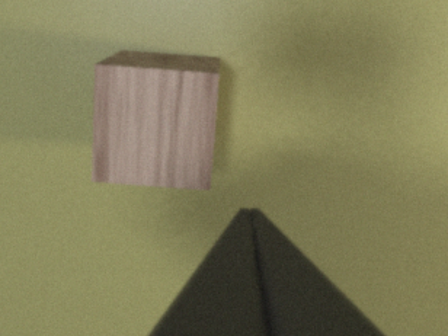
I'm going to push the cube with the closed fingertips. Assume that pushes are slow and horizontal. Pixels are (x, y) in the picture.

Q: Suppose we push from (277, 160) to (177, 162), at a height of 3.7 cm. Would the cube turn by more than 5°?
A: Yes
